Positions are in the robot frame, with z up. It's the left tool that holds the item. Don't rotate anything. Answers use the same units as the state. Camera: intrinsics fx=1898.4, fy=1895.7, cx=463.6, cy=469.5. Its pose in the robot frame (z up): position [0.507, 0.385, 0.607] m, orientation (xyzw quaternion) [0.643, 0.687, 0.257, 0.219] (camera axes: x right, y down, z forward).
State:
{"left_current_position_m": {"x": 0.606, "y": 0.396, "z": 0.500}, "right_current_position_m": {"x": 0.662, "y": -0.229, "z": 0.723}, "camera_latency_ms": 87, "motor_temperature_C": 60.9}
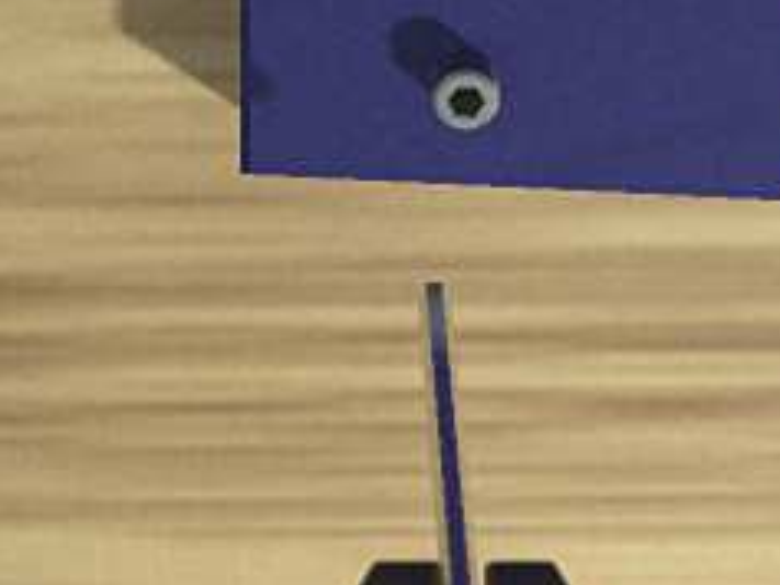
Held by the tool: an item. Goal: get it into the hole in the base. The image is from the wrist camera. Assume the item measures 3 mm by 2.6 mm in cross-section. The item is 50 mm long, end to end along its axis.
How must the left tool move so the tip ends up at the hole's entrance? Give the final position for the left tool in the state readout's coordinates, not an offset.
{"x": 0.592, "y": 0.398, "z": 0.489}
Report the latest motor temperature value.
60.9 C
